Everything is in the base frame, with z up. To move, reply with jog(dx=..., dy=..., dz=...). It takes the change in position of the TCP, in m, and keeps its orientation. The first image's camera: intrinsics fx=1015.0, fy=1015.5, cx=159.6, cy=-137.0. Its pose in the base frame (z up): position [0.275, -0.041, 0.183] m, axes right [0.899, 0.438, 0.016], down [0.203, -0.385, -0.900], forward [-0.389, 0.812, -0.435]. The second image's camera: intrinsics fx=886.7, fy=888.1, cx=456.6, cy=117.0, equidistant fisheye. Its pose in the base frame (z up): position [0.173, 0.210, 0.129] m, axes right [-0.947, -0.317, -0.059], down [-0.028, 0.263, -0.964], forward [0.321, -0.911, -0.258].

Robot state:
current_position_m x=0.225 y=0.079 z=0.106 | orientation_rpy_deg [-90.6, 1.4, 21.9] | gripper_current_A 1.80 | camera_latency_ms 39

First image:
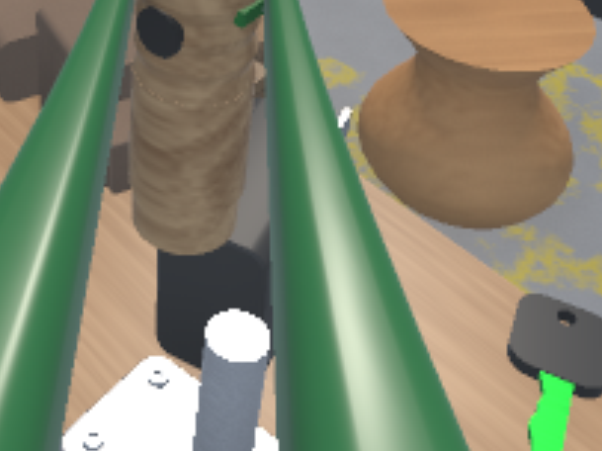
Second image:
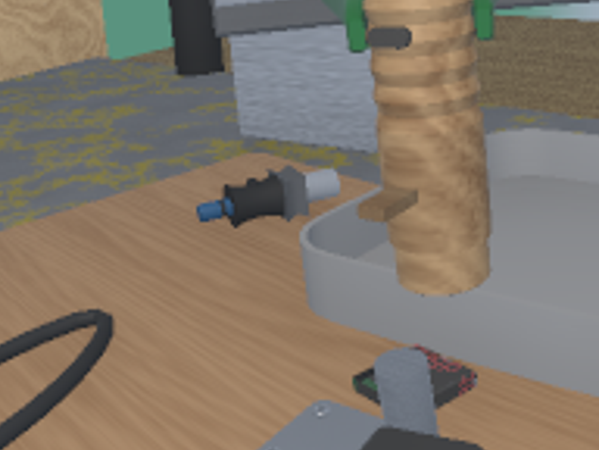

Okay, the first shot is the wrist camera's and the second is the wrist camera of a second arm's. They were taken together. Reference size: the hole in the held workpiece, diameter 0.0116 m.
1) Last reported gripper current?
1.80 A
